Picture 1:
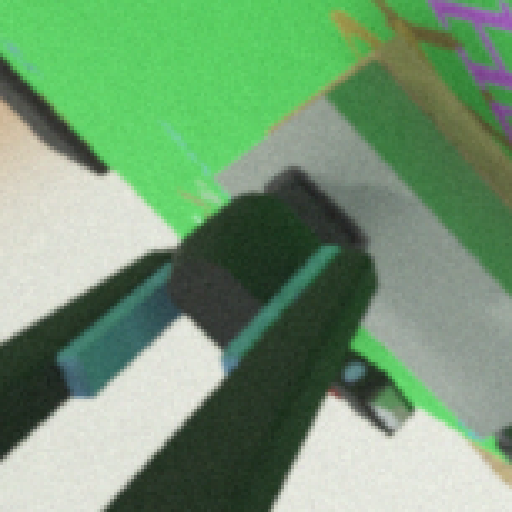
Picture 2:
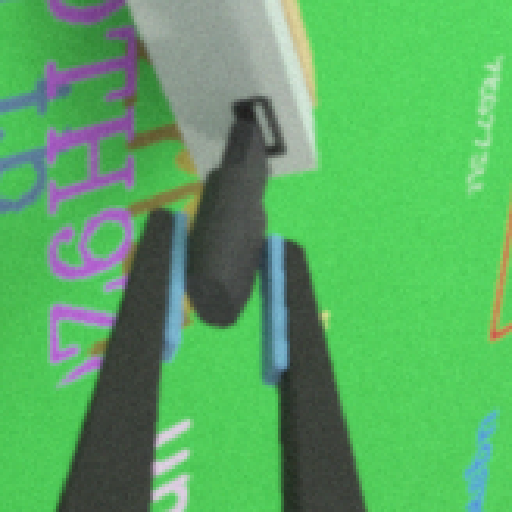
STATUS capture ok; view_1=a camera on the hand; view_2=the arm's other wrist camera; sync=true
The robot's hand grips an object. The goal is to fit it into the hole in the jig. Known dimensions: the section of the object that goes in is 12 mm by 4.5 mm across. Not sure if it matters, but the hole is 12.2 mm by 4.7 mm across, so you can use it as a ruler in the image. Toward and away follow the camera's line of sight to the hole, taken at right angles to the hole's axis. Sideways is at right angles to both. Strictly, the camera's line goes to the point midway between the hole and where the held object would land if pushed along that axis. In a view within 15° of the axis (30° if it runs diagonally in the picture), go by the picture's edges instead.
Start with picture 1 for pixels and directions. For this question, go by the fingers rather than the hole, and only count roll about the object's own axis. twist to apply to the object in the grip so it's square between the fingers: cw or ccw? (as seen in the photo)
cw
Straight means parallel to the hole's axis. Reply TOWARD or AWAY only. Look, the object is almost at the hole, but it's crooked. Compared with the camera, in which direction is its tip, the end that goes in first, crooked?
AWAY
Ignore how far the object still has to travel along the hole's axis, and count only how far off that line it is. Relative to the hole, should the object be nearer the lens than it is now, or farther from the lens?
Farther
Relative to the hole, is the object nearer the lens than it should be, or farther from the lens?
Nearer
